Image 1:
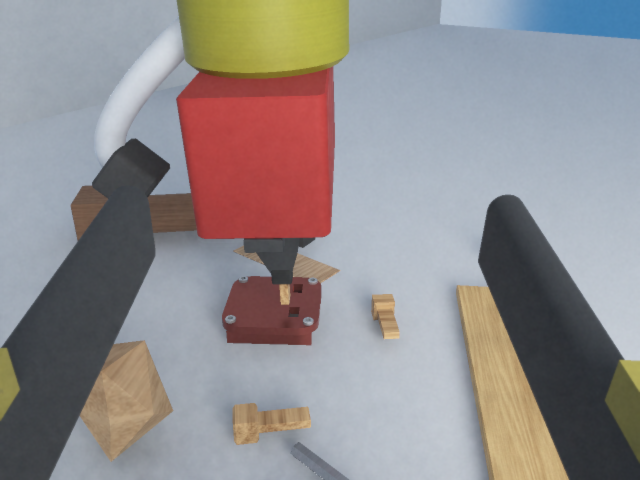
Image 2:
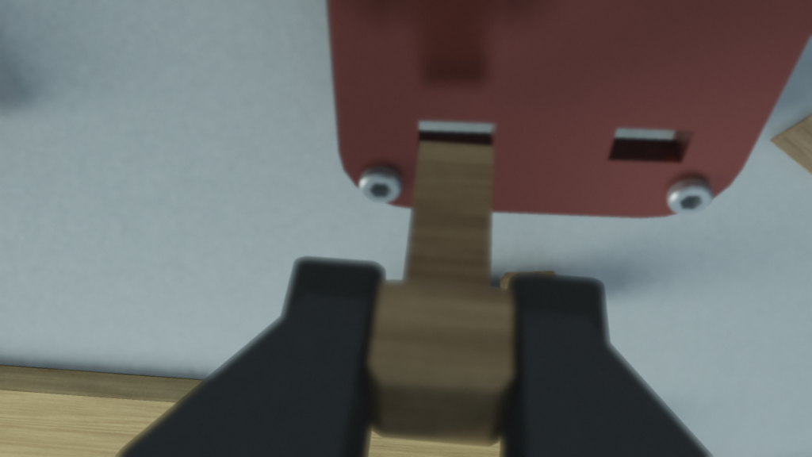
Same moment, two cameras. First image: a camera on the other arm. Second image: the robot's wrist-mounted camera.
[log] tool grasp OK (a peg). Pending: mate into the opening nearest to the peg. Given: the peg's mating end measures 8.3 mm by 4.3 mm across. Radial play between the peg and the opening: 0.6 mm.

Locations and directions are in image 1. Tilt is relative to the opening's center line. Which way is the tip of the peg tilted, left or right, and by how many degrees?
Right, 2 degrees
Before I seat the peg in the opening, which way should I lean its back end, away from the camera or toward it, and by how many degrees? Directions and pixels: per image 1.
Away from the camera, by 3 degrees.
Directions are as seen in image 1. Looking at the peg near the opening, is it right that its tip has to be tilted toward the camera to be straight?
Yes
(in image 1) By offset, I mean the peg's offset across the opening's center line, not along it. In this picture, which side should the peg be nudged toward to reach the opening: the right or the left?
It should be nudged toward the right.
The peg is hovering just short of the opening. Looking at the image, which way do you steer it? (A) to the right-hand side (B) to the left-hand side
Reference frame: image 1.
A
